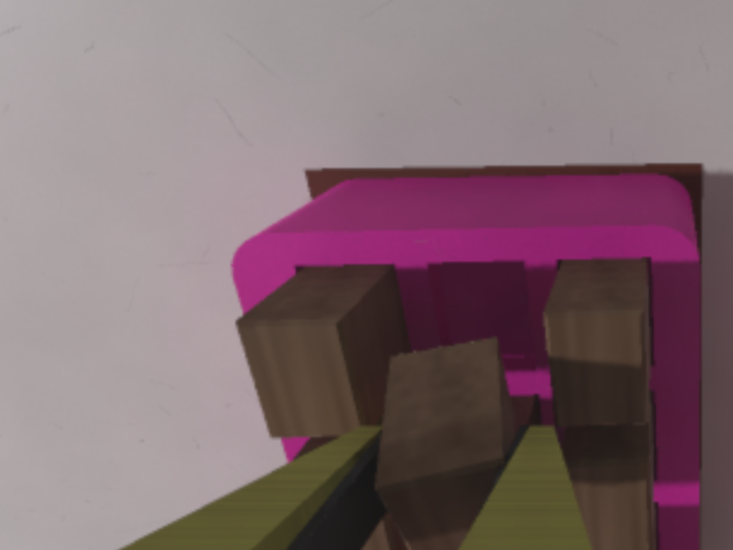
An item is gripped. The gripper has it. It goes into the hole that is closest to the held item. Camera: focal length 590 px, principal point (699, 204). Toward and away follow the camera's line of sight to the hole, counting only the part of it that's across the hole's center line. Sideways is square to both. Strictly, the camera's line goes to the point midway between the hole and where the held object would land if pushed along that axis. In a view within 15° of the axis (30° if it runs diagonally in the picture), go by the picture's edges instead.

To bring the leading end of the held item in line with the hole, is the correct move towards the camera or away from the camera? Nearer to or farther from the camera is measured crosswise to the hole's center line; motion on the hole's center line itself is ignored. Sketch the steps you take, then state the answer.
Leading end at (458, 385), hole at (483, 318)
Gap along the axis ≈ 13.8 mm
Pushed straight in, it lands at (480, 342)
Its miss has a component of 22.9 px away from the camera
Scale that way ≈ 4.35 px/mm
Offset = 22.9 / 4.35 = 5.3 mm
Final answer: Towards

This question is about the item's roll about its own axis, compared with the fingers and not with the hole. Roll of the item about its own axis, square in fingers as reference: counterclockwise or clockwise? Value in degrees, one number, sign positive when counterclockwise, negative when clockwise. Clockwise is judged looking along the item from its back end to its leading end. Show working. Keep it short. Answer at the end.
Across its leading end, its midline runs from (412, 394) to (502, 376)
Square in the fingers, that would run from (413, 396) to (501, 374)
So it's rolled about 4° clockwise
Final answer: -4

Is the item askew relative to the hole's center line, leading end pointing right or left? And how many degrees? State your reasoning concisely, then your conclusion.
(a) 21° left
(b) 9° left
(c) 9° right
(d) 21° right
Leading end at (458, 385)
20 mm back along its center line: (456, 493)
If it were straight, that would be at (414, 471)
The difference has a component of 49.0 px right
At about 6.83 px/mm, that's 49.0 / 6.83 = 7.2 mm
Its back end leans asin(7.2 / 20) = 21° that way, so its leading end points left
Final answer: a

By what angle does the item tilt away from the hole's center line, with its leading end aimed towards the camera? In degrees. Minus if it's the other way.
+9

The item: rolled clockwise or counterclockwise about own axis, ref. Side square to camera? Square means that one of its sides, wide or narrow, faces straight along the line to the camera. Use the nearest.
Counterclockwise

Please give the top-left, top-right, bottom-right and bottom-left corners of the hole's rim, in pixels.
(426, 262), (524, 260), (536, 370), (445, 373)

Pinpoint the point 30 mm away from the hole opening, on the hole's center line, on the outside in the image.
(427, 423)

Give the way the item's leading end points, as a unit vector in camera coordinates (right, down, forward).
[-0.30, -0.59, 0.75]

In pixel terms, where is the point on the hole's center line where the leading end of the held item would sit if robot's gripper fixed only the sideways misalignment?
(461, 360)
